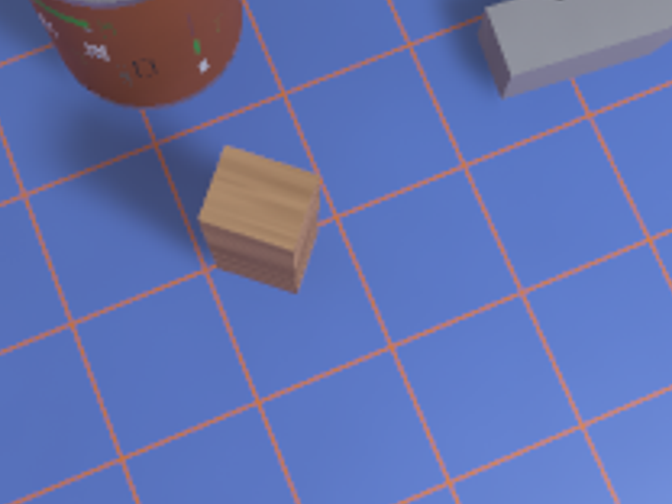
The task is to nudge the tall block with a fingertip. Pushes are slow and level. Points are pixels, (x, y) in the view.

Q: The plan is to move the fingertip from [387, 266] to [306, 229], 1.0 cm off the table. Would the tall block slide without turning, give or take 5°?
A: No.
